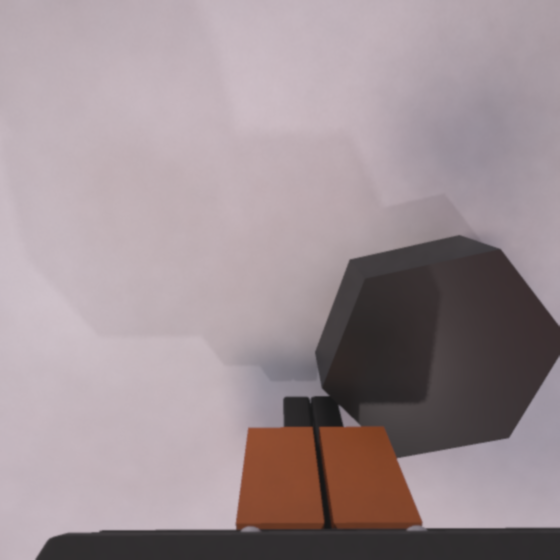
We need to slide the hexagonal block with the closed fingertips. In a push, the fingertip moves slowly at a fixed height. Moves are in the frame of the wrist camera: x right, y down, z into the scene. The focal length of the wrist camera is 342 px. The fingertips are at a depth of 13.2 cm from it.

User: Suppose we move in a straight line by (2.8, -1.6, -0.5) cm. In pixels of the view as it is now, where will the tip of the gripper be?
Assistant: (385, 371)

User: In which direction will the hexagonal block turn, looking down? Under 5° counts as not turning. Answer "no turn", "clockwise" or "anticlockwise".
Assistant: no turn
